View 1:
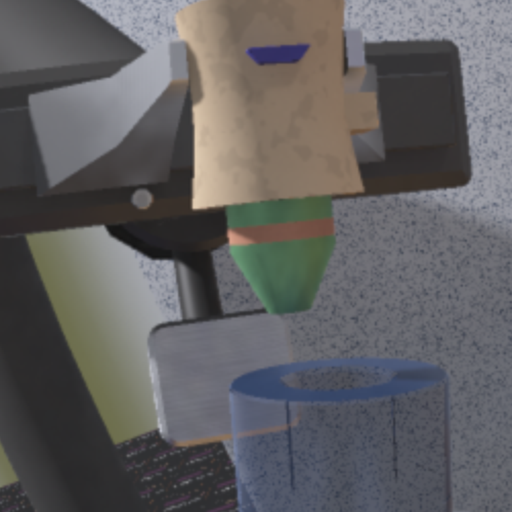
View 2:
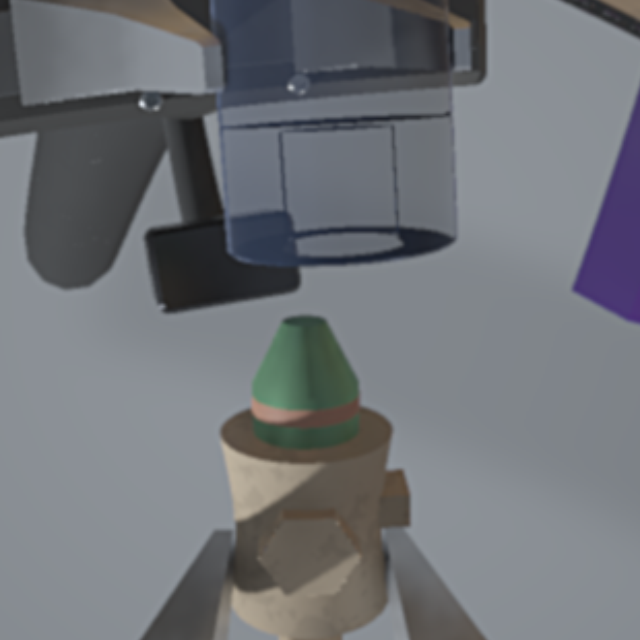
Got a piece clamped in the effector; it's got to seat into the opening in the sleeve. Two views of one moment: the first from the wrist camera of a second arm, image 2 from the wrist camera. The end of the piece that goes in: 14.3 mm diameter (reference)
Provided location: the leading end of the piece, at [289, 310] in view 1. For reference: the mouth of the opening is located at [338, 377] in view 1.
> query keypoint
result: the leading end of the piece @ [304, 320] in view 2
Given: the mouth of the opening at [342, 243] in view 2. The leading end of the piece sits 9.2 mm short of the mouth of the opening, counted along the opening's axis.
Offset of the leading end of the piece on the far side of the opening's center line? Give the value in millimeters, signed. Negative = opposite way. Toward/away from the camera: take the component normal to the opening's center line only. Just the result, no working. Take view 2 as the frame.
-3.0
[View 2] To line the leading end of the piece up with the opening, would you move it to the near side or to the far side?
Far side
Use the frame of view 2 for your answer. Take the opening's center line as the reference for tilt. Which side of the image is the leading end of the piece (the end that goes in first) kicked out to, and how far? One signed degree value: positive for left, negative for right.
-3°
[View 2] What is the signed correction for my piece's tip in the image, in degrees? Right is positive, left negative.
-3°
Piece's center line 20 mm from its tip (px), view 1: [274, 164]
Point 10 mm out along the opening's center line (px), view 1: [334, 304]
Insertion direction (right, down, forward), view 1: [0.05, 0.99, 0.09]
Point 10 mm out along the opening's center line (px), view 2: [346, 317]
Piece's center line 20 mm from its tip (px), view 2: [307, 462]
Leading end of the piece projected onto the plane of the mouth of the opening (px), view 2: [299, 250]
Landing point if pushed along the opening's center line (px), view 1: [293, 377]
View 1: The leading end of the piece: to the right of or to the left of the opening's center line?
Left
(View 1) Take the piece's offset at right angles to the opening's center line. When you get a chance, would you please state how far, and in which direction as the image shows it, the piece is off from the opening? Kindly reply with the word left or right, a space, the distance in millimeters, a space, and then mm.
left 6.1 mm
